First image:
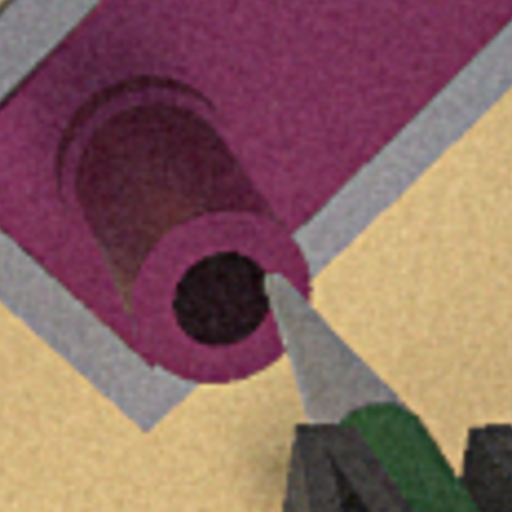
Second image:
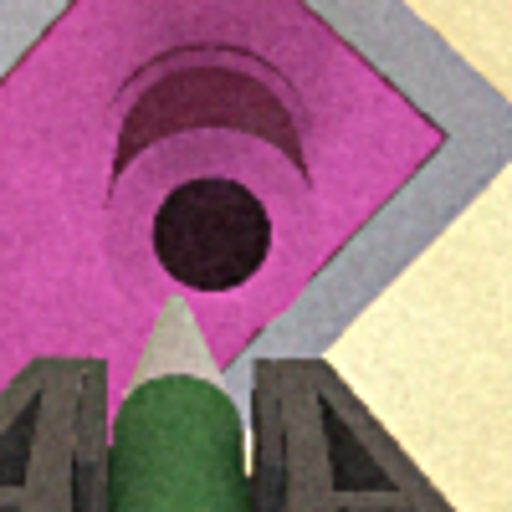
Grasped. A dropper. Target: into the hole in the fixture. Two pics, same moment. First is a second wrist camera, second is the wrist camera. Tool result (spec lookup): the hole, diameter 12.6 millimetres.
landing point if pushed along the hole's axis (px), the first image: [257, 256]
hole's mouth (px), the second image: [211, 234]
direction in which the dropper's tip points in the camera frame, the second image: [0.00, -0.39, 0.92]
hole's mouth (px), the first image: [223, 299]
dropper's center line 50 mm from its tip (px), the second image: [177, 474]
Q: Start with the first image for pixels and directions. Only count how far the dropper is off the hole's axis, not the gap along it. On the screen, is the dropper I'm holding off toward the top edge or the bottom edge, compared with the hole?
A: top
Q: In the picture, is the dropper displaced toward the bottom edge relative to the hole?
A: No
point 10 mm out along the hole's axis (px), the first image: [242, 335]
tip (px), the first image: [273, 281]
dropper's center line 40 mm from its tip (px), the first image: [372, 448]
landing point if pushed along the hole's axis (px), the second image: [176, 286]
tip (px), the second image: [175, 305]
